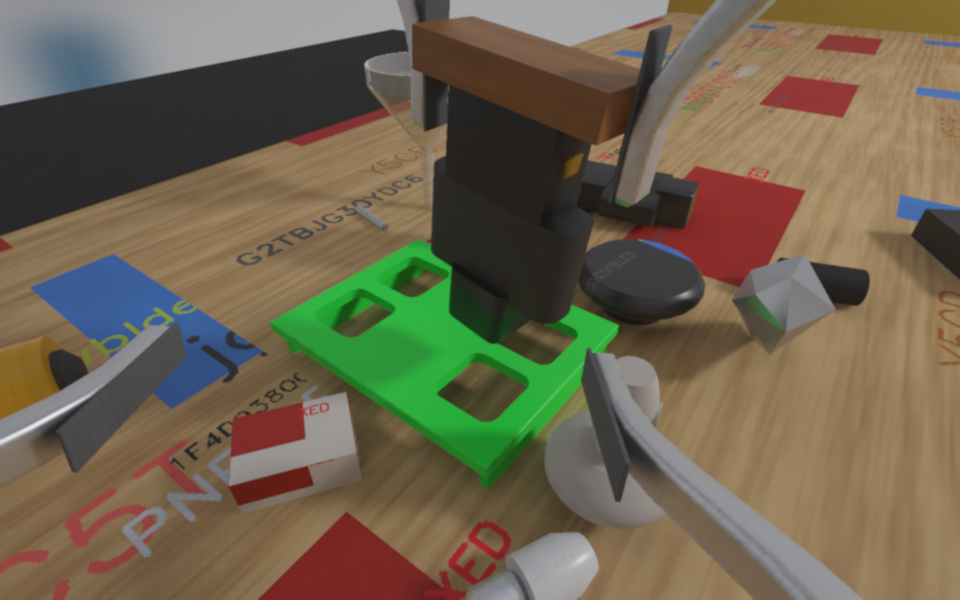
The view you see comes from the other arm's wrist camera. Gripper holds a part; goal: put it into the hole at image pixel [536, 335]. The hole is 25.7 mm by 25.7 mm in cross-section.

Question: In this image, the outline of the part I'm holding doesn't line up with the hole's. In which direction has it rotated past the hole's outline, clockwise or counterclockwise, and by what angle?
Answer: Clockwise, 5°.
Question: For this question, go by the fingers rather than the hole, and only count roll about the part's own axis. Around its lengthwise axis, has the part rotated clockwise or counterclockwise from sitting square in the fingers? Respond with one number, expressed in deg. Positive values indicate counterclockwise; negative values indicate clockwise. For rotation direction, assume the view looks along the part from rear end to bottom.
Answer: -5
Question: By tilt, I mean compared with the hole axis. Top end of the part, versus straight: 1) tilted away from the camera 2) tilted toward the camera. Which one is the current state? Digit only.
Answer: 2
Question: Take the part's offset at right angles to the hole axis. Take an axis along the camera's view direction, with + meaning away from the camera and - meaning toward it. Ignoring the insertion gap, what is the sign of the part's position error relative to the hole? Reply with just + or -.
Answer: -
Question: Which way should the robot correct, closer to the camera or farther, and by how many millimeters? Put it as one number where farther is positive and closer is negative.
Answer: +13.7 mm
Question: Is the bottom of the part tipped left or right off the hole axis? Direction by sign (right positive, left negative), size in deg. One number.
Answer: -6
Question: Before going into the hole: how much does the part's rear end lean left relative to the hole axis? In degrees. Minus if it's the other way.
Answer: -6
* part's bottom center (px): (491, 314)
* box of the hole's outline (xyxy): [488, 306, 582, 368]
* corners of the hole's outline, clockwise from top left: (488, 339), (527, 306), (582, 332), (546, 368)
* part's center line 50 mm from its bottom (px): (510, 180)
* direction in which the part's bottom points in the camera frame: [-0.09, 0.76, 0.64]
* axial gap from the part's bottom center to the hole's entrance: 19.6 mm
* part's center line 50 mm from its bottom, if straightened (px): (493, 174)
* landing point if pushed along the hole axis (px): (490, 357)
